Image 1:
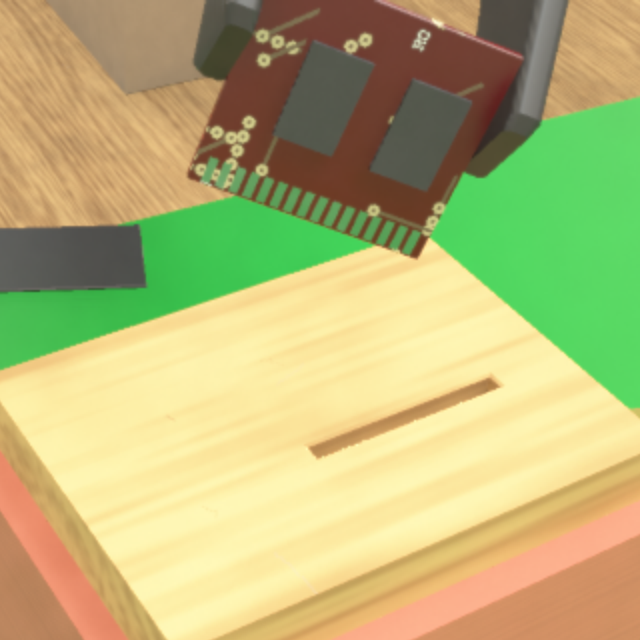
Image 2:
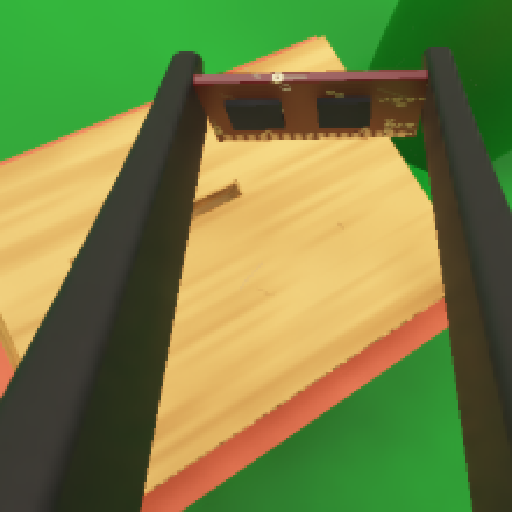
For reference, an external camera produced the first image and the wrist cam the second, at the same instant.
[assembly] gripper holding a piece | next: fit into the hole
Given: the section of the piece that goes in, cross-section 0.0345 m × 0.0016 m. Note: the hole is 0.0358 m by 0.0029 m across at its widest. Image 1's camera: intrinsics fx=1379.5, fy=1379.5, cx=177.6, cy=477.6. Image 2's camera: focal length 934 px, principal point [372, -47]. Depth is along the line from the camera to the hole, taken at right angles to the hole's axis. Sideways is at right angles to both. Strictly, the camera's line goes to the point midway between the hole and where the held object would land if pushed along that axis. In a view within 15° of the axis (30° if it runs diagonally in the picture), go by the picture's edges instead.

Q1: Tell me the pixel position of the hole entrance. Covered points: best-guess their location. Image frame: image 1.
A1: [407, 414]

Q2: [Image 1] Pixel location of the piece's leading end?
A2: [303, 217]

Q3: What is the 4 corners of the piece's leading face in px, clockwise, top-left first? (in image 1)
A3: [186, 173], [415, 255], [417, 260], [186, 178]

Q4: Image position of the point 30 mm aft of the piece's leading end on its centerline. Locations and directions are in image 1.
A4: [400, 10]

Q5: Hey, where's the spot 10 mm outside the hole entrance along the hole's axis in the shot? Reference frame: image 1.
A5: [416, 366]

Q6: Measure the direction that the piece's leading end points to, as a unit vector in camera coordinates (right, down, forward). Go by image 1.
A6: [-0.36, 0.76, 0.54]

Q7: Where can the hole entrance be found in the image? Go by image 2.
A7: [161, 225]

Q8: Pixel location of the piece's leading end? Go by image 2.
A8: [317, 134]

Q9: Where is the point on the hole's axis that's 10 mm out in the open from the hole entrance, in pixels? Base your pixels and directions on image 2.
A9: [171, 206]

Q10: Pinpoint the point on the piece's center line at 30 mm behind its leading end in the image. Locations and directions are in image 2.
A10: [311, 77]

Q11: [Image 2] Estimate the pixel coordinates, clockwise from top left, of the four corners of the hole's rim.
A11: [71, 260], [235, 181], [242, 193], [78, 274]

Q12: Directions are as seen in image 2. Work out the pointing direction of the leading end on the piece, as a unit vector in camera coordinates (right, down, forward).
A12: [-0.02, 0.45, 0.89]

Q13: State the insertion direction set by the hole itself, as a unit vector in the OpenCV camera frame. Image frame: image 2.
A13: [-0.35, 0.58, 0.74]

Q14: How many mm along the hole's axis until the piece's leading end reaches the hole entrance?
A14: 38.6 mm

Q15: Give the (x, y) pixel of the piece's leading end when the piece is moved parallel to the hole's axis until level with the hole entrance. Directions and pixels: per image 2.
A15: [260, 216]

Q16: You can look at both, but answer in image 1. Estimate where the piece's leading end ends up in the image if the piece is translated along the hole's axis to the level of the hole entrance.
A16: [281, 425]

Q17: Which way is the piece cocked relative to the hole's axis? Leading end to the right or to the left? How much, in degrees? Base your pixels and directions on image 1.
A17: left, 17.4°

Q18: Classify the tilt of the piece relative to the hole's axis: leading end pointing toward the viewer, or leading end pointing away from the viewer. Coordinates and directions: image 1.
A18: toward

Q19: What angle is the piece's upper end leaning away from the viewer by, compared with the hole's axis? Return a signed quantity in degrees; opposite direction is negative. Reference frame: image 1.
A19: +13.2

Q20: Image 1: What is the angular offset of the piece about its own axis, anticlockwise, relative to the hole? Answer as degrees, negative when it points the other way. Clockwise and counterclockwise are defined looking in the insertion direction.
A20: -30.7

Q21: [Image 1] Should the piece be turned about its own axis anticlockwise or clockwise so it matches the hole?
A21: anticlockwise

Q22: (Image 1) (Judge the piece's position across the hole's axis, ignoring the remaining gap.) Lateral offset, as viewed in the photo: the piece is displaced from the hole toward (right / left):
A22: Left

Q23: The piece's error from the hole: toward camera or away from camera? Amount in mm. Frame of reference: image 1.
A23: Toward camera, 6.6 mm.
